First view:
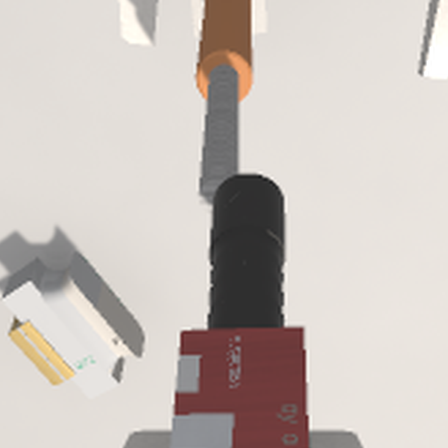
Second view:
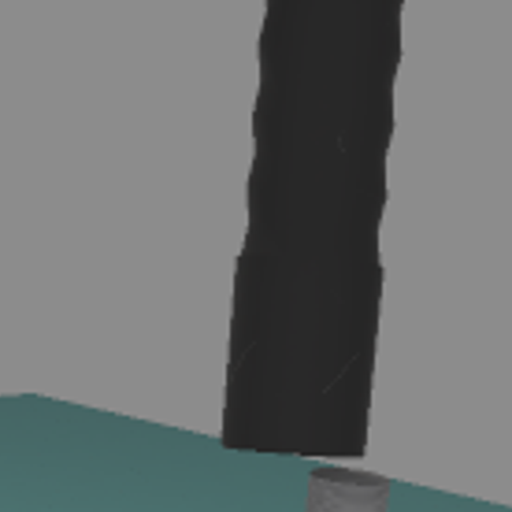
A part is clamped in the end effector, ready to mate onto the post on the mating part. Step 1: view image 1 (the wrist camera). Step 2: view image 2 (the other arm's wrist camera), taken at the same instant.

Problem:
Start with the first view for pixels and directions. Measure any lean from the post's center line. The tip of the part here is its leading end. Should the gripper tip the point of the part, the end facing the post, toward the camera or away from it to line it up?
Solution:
Away from it
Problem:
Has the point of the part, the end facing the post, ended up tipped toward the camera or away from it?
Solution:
Toward the camera
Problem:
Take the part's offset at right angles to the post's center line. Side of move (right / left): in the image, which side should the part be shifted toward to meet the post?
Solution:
Left
